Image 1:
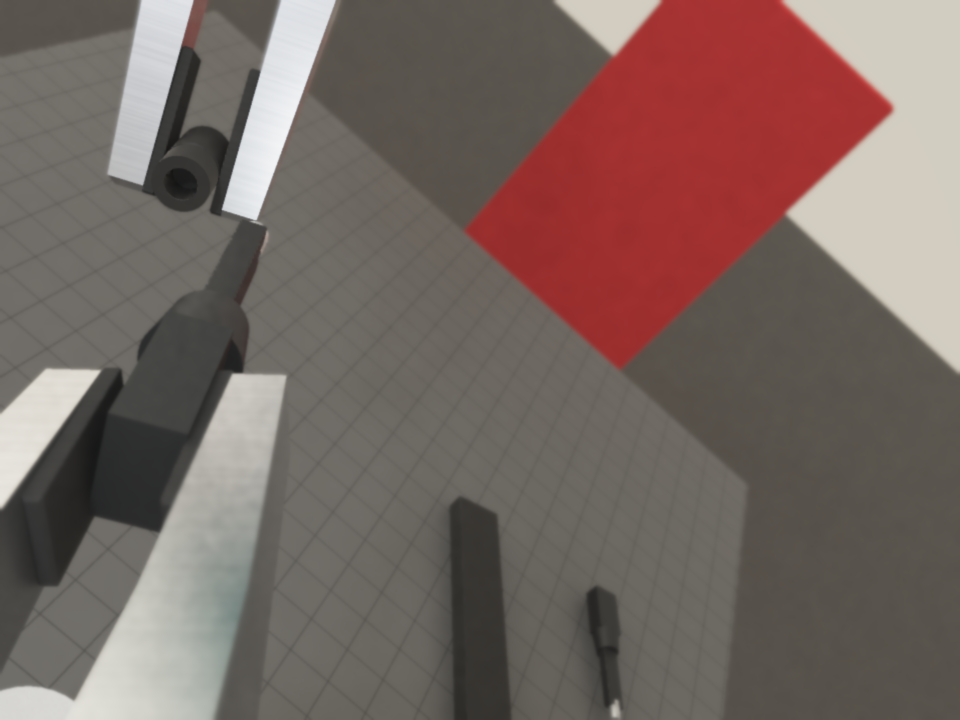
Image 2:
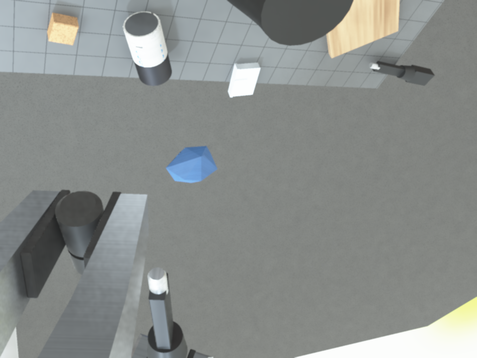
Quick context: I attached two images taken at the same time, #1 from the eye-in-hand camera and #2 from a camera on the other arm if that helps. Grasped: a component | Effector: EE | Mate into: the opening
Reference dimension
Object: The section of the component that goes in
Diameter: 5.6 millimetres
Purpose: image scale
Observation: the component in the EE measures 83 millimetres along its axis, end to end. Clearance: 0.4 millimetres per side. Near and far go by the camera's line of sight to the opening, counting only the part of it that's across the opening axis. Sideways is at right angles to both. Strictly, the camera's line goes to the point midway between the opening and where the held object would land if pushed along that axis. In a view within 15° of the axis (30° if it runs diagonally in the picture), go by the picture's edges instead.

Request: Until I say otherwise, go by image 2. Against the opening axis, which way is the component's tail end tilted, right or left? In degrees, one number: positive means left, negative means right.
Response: 0

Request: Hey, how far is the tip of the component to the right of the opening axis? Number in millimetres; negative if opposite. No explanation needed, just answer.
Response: 16.2
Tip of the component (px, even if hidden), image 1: (254, 232)
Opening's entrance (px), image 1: (180, 184)
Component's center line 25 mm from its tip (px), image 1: (229, 284)
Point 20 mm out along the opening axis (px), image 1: (154, 218)
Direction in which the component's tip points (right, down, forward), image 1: [-0.02, -0.46, 0.89]
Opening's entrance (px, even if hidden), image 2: (93, 259)
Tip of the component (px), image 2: (156, 273)
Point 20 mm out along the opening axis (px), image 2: (104, 294)
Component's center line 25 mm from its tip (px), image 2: (162, 313)
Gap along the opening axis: 9.0 mm
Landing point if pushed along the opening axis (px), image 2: (154, 256)
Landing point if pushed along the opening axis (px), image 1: (262, 216)
